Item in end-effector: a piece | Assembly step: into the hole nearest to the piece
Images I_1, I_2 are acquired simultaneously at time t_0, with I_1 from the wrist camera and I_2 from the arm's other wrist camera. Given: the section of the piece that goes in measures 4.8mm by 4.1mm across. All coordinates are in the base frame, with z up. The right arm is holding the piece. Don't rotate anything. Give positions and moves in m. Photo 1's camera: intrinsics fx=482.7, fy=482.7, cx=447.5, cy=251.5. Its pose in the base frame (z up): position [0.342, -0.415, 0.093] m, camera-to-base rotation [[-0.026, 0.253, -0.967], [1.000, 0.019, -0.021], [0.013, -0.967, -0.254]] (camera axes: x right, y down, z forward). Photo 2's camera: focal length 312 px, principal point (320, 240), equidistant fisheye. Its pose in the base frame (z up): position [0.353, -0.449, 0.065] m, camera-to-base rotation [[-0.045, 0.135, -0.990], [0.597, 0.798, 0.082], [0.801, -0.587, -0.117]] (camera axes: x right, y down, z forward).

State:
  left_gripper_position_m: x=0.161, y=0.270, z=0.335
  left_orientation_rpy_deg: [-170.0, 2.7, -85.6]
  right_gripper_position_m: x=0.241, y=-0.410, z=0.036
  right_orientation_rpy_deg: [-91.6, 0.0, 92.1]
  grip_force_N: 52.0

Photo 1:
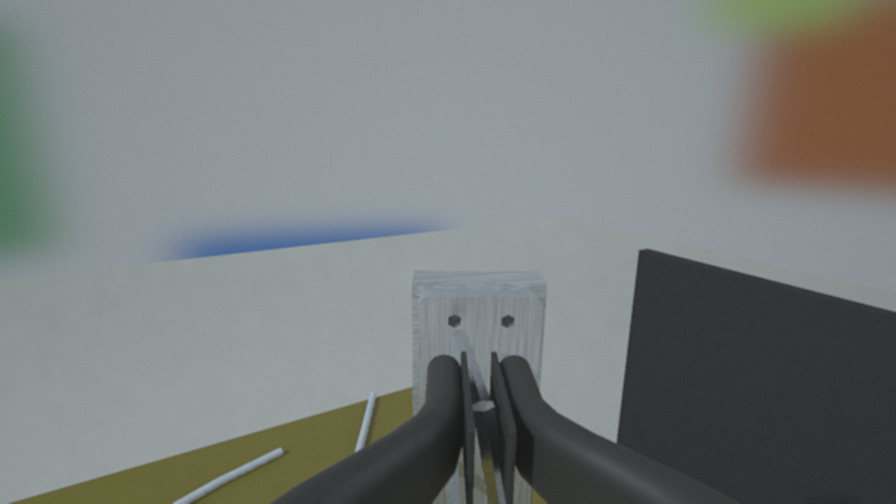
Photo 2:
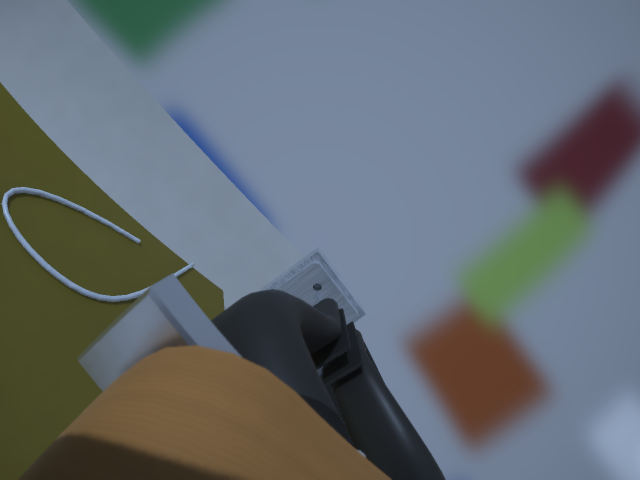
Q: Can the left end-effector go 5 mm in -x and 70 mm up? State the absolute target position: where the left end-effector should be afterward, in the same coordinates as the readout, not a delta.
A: x=0.156, y=0.270, z=0.405

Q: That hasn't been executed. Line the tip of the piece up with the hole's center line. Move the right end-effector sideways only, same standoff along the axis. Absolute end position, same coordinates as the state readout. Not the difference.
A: x=0.241, y=-0.411, z=0.037
